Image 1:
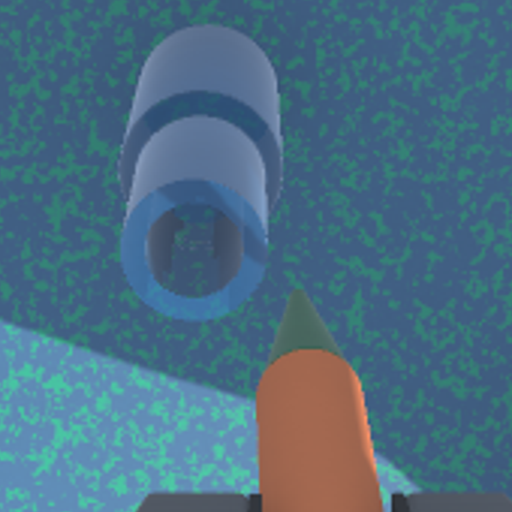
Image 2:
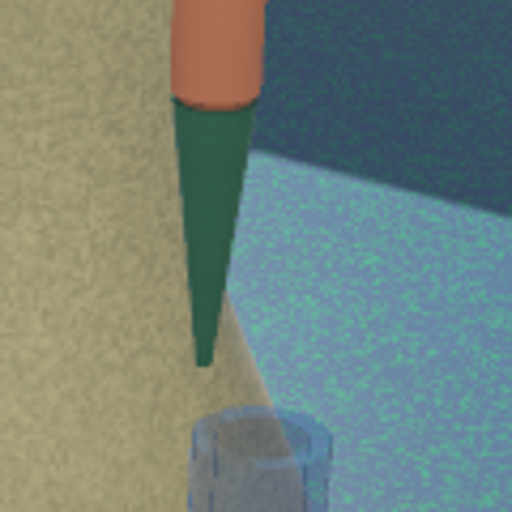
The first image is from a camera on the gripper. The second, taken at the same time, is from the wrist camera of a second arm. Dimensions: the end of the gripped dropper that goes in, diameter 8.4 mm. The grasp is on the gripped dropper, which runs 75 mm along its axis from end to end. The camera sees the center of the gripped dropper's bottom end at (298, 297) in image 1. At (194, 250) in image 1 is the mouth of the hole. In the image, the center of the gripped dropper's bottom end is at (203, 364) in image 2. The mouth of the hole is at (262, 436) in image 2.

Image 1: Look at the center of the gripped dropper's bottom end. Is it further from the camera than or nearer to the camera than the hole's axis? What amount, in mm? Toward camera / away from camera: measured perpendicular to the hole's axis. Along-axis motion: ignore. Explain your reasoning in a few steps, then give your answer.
Image 1: tip at (298, 297), hole at (194, 250)
Image 2: tip at (203, 364), hole at (262, 436)
Let g be the gap along the axis, d the offset away from image 1's camera, and s the offset to the right in image 1
s ≈ 10.0 mm
In image 1 it looks 3.6 mm out along the axis: 0.28 g + 0.96 d - 0.09 s = 3.6
In image 2 it looks 7.0 mm out along the axis: 0.9 g + 0.37 d + 0.24 s = 7.0
Solving: g = 3.6 mm, d = 3.6 mm
=> 3.6 mm further
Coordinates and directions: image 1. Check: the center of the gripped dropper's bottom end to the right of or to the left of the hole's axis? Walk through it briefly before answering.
Tip at (298, 297), hole at (194, 250)
Gap along the axis ≈ 3.6 mm
Pushed straight in, it lands at (297, 286)
Its miss has a component of 103.4 px to the right
Scale that way ≈ 10.29 px/mm
Offset = 103.4 / 10.29 = 10.0 mm
=> right
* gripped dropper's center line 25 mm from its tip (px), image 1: (307, 385)
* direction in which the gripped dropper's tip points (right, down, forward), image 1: [-0.02, -0.26, 0.97]
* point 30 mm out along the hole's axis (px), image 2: (281, 146)
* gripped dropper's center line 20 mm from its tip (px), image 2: (211, 174)
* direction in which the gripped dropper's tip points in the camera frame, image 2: [-0.03, 0.80, 0.59]
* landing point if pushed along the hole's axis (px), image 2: (202, 396)
